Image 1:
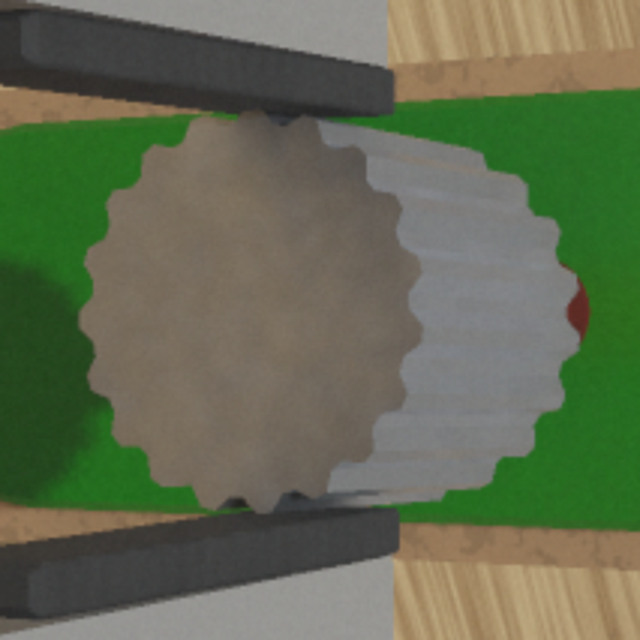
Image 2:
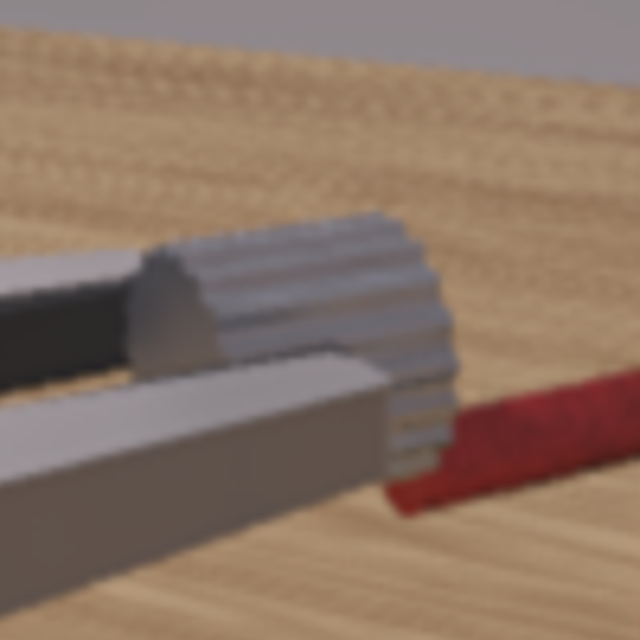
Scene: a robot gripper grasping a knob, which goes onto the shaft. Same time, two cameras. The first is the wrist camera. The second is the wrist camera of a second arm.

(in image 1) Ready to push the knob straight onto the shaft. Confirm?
Not yet. Tilt the knob's back end 2 degrees down in the image, pivoting on its leading end. Shift the knob 9.9 mm away from the camera. Then push it straight on.

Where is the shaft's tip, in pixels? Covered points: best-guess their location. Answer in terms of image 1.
(264, 315)

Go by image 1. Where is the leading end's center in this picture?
(416, 321)

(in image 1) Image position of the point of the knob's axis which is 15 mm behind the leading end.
(267, 311)

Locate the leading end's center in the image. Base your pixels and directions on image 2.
(394, 345)

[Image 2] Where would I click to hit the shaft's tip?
(399, 470)

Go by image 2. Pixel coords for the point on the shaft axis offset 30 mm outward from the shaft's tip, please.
(24, 557)

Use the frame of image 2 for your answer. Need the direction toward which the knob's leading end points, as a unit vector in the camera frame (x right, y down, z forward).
[0.88, -0.22, 0.42]

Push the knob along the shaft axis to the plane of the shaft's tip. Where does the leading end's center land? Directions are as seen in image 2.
(400, 344)

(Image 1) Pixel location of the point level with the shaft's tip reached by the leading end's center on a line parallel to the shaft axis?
(421, 321)

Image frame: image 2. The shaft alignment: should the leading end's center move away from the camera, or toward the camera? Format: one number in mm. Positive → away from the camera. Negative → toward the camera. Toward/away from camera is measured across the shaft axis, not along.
4.1

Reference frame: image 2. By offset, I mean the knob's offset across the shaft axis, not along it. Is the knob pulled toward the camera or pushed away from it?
pulled
